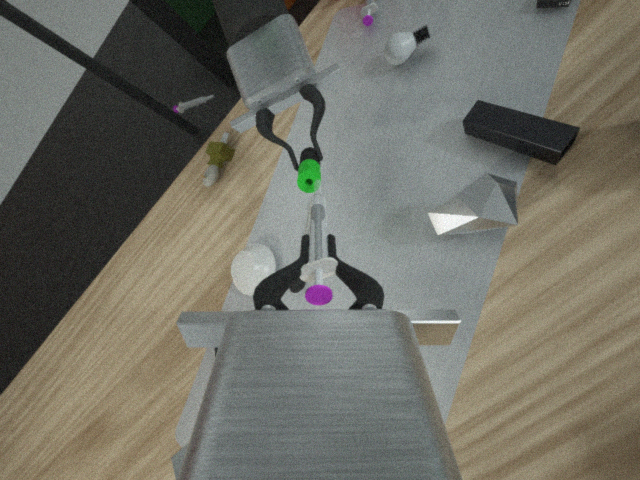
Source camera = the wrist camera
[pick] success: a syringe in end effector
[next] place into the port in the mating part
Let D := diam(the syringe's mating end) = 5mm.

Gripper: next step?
Tilt the syringe's rear end 2° to the near side, pivoting on its tip. Shift the syringe 6 mm left and 3 mm to the far side. Then push it straight in.
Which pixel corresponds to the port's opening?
(309,182)
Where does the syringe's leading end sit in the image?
(317,182)
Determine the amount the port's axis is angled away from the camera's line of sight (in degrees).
25
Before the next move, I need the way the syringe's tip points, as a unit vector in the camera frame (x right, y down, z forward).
[-0.01, -0.63, 0.78]
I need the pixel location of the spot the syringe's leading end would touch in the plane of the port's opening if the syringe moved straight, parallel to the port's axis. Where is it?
(317,178)
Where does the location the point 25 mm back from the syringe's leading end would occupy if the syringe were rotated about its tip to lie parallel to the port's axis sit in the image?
(317,199)
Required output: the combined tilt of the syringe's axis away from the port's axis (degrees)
3
